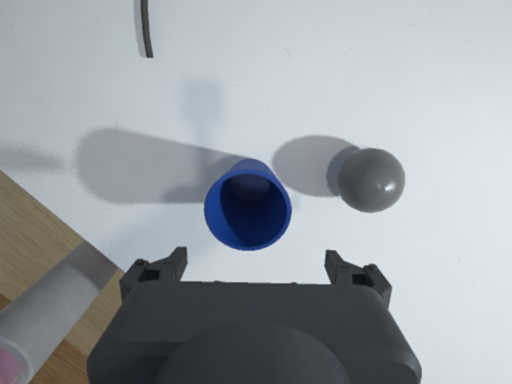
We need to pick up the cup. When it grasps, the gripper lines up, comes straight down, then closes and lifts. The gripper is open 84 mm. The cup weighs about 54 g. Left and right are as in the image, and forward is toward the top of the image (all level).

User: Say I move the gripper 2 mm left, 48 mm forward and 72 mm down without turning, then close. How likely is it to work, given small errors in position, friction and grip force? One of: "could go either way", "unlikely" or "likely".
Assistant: unlikely

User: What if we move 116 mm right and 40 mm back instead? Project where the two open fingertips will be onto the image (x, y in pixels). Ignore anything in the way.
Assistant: (370, 310) and (500, 313)

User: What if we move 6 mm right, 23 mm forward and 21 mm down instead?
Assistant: (200, 208) and (329, 210)

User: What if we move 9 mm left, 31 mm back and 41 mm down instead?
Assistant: (189, 263) and (298, 266)

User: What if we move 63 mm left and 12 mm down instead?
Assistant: (94, 245) and (223, 248)

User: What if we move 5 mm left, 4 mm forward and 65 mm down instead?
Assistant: (198, 210) and (302, 213)

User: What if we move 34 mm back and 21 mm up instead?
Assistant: (183, 325) and (328, 328)

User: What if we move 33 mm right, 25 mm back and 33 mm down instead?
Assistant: (244, 263) and (358, 266)

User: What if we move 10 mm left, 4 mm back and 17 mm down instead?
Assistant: (178, 247) and (304, 250)
